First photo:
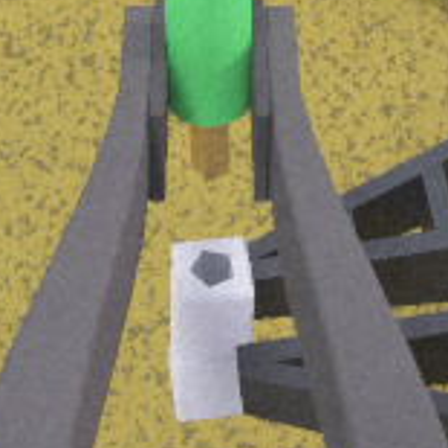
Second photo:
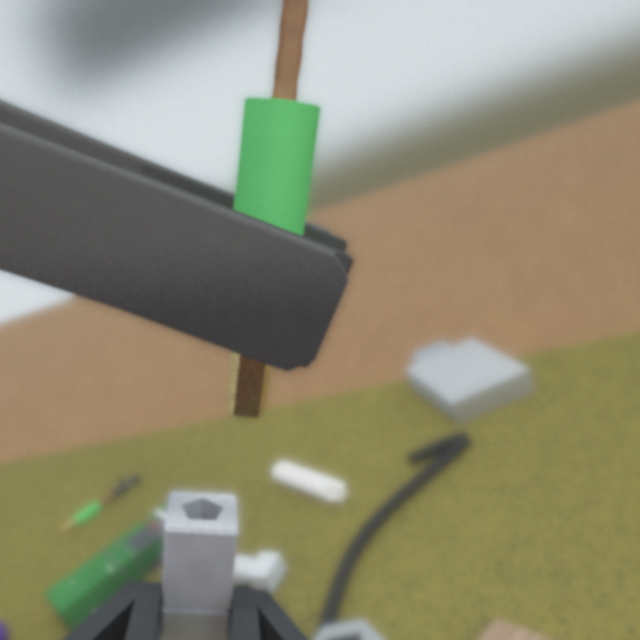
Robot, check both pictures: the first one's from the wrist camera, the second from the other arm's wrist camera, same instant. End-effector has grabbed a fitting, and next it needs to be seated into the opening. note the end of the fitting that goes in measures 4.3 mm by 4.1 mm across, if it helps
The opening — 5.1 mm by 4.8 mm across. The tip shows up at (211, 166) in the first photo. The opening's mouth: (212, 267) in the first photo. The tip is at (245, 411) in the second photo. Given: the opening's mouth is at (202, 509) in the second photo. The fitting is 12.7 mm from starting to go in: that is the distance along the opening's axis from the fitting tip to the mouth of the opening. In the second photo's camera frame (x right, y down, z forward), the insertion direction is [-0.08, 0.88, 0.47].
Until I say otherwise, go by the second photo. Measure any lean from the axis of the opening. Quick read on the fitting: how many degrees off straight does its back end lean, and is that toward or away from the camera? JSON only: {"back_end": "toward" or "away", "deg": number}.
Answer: {"back_end": "away", "deg": 2.2}
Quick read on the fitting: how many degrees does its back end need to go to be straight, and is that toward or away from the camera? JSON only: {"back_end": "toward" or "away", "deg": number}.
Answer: {"back_end": "toward", "deg": 2.2}
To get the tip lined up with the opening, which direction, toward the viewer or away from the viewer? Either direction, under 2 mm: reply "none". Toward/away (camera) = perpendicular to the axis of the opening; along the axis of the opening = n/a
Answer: none
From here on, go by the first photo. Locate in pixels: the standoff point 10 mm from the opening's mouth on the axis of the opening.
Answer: (215, 210)
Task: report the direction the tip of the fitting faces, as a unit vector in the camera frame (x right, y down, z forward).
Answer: [0.02, 0.80, 0.60]
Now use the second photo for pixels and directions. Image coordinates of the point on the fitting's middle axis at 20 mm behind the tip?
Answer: (269, 213)
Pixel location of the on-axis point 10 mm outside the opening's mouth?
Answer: (207, 432)
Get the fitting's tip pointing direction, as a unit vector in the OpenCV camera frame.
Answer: [-0.10, 0.89, 0.44]
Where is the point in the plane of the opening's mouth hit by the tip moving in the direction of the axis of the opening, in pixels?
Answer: (236, 511)
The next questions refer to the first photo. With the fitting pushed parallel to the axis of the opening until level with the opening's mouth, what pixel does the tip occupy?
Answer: (208, 239)
